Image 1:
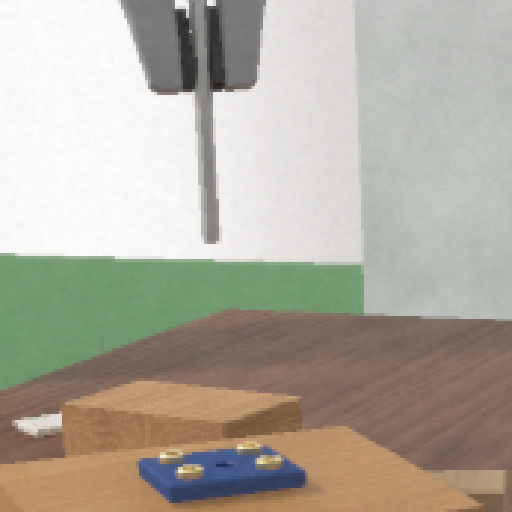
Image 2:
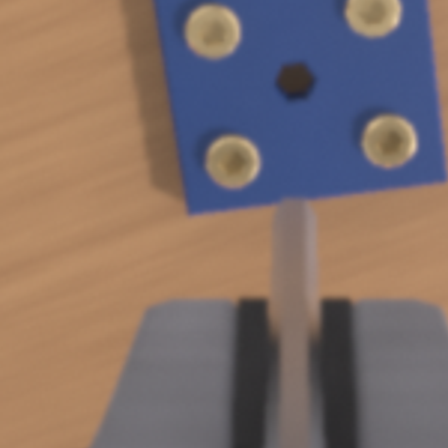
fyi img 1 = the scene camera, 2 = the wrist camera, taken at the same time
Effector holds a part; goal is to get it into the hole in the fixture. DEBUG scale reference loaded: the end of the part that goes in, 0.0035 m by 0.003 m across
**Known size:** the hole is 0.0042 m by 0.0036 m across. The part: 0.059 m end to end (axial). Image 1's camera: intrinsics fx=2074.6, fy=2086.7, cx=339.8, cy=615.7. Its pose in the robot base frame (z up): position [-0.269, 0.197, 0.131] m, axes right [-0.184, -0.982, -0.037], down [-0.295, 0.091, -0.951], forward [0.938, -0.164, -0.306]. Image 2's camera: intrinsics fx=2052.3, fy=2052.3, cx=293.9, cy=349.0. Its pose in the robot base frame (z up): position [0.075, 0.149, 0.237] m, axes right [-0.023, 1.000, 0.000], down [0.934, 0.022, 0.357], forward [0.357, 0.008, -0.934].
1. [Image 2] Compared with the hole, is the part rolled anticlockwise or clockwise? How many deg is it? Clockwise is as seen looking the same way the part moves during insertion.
clockwise, 8°
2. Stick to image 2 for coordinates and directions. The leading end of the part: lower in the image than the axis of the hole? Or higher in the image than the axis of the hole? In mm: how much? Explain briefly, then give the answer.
Tip at (294, 215), hole at (294, 82)
Gap along the axis ≈ 42.5 mm
Pushed straight in, it lands at (294, 89)
Its miss has a component of 7.4 px toward the bottom of the picture
Scale that way ≈ 9.81 px/mm
Offset = 7.4 / 9.81 = 0.8 mm
Answer: lower, 0.8 mm
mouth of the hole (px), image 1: (224, 464)
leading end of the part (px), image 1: (211, 242)
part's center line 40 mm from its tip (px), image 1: (199, 21)
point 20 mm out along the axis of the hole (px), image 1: (218, 362)
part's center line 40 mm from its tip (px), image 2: (294, 404)
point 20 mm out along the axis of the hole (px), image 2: (294, 133)
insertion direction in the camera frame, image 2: [0.00, -0.36, 0.93]
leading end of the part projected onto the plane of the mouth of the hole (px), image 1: (223, 463)
